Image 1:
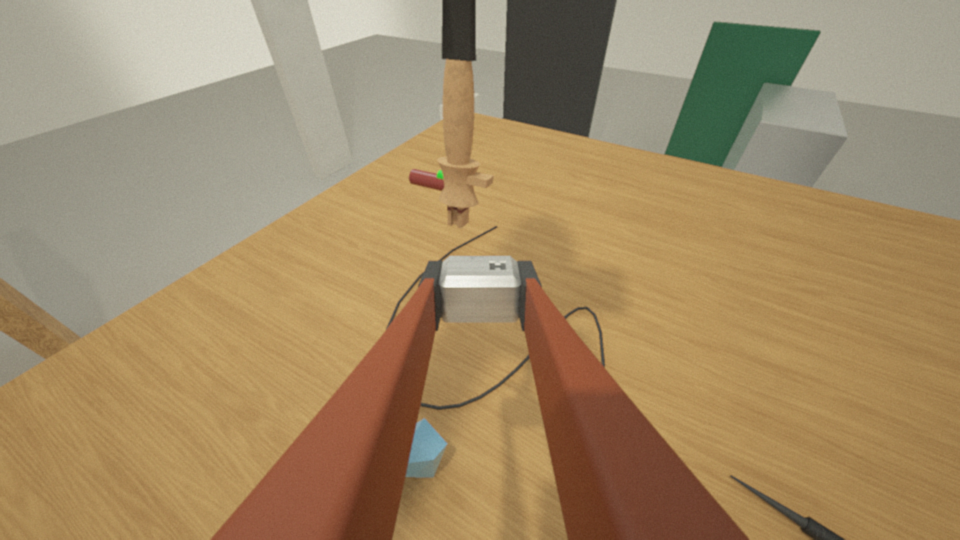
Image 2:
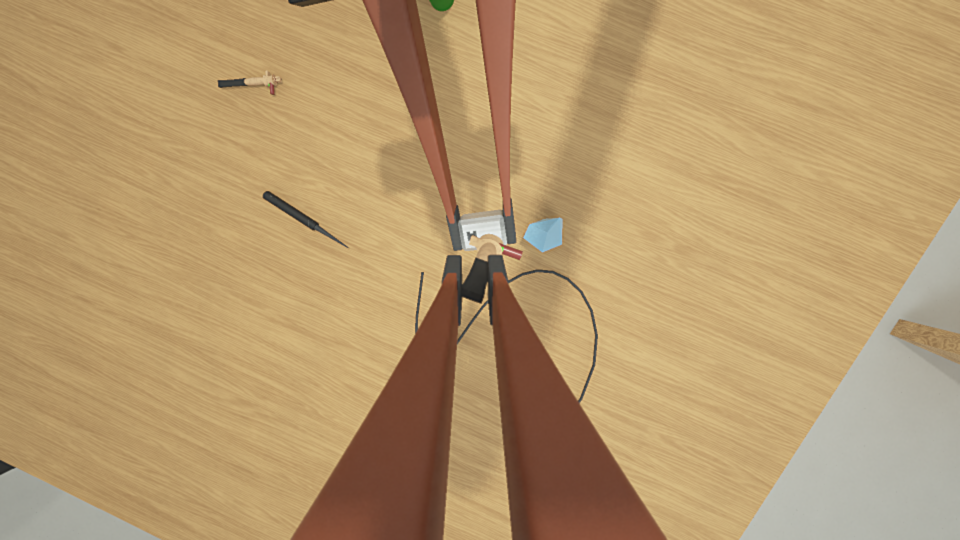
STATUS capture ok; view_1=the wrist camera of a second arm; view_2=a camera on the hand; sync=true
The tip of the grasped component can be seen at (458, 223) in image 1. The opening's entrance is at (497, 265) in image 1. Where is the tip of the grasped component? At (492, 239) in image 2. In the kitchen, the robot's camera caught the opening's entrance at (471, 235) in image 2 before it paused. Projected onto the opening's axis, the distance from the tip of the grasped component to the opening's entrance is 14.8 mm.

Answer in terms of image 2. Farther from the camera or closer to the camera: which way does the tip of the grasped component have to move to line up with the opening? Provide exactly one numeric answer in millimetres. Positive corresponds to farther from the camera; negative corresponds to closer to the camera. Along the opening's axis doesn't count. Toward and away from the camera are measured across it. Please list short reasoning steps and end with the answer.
Image 2: leading end at (492, 239), opening at (471, 235)
Image 1: leading end at (458, 223), opening at (497, 265)
Let g be the gap along the axis, d the offset away from image 2's camera, and s the offset to the right in image 2
s ≈ 11.1 mm
In image 2 it looks -1.5 mm out along the axis: 0.3 g + 0.95 d - 0.09 s = -1.5
In image 1 it looks 12.2 mm out along the axis: 0.88 g + 0.46 d + 0.15 s = 12.2
Solving: g = 14.7 mm, d = -5.2 mm
Final answer: 5.2
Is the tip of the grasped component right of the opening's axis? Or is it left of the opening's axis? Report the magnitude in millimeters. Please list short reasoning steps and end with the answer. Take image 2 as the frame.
Leading end at (492, 239), opening at (471, 235)
Gap along the axis ≈ 14.8 mm
Pushed straight in, it lands at (493, 231)
Its miss has a component of 20.3 px right
Scale that way ≈ 1.83 px/mm
Offset = 20.3 / 1.83 = 11.1 mm
Final answer: 11.1 mm right
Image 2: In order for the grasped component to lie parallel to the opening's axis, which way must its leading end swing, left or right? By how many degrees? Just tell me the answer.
4° left
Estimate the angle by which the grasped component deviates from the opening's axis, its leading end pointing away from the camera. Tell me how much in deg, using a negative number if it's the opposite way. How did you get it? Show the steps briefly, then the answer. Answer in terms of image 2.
If it were straight, the grasped component would be seen about 17° from end-on
It's seen about 14° from end-on
Its back end leans 17 - 14 = 3° closer to the camera, so its leading end points farther from the camera
Final answer: 3
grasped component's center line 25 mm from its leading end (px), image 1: (458, 137)
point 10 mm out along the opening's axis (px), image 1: (498, 237)
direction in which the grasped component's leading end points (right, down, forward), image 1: [-0.04, 0.83, 0.56]
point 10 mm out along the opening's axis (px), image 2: (470, 241)
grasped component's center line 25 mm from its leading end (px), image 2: (487, 252)
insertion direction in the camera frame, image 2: [0.07, -0.38, 0.92]
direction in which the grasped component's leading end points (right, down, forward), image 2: [0.12, -0.30, 0.95]
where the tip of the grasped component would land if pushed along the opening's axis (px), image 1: (459, 267)
